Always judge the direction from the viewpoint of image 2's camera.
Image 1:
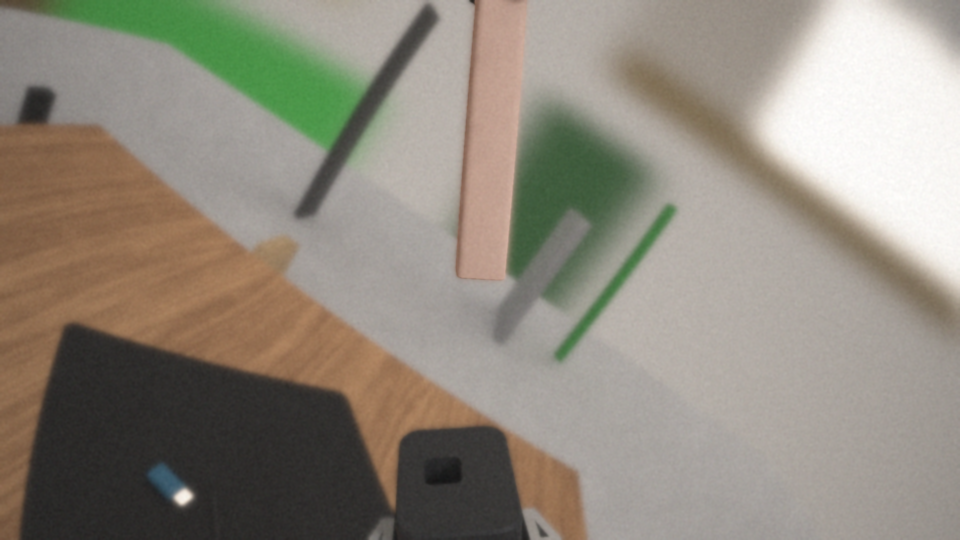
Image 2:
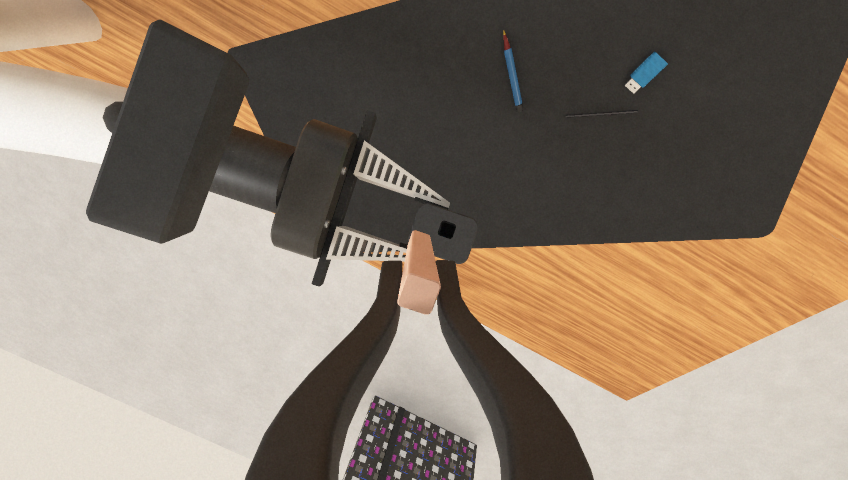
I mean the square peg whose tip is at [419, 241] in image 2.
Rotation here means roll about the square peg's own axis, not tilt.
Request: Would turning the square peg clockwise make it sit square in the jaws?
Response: no
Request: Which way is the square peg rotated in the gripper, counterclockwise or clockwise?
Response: clockwise
